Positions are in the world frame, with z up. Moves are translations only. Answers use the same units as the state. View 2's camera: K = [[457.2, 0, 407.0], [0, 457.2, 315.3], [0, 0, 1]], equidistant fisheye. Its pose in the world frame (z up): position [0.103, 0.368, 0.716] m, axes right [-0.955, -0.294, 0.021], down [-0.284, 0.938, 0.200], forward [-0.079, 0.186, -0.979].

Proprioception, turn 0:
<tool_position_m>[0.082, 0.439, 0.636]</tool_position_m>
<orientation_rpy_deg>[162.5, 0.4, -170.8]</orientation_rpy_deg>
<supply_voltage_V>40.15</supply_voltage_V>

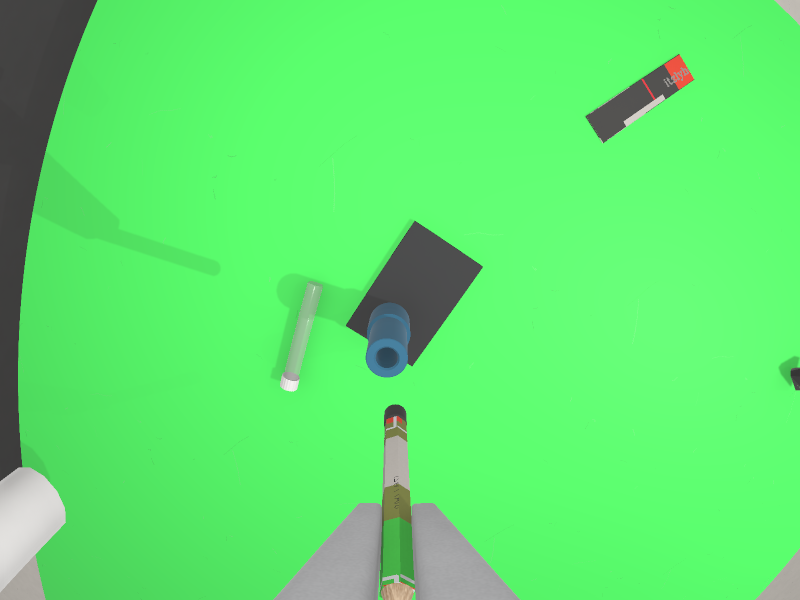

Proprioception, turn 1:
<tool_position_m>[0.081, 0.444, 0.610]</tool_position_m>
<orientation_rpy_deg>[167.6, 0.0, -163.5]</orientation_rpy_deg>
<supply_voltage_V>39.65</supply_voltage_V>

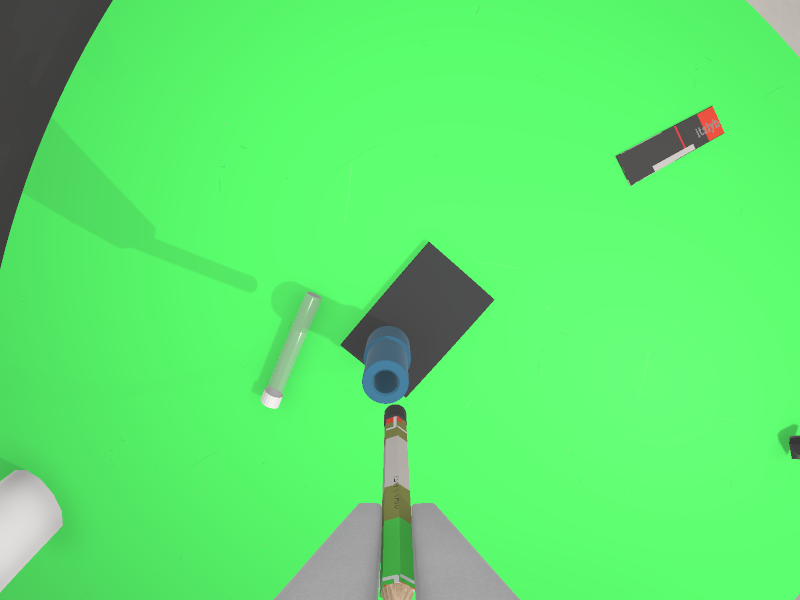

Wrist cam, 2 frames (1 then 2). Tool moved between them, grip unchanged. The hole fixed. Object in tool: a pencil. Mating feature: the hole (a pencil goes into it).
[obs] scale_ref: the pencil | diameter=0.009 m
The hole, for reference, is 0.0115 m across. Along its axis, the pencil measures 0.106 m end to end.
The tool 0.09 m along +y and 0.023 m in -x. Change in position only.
[-0.023, 0.090, 0.000]
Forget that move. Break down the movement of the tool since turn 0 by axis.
[-0.001, 0.005, -0.026]
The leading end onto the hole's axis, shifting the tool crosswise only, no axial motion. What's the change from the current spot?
[0.005, -0.001, 0.000]
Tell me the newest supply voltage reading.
39.65 V
